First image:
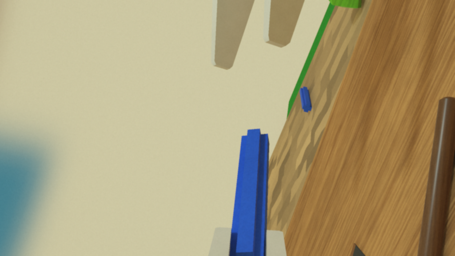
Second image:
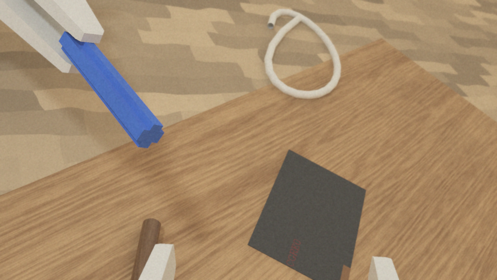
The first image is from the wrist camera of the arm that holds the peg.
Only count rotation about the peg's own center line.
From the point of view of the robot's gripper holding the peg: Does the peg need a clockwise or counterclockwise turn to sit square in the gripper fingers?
clockwise

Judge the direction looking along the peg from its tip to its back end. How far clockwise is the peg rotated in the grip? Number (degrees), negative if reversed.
+10

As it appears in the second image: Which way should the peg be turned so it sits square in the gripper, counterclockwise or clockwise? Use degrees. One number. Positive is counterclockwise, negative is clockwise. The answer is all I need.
+10
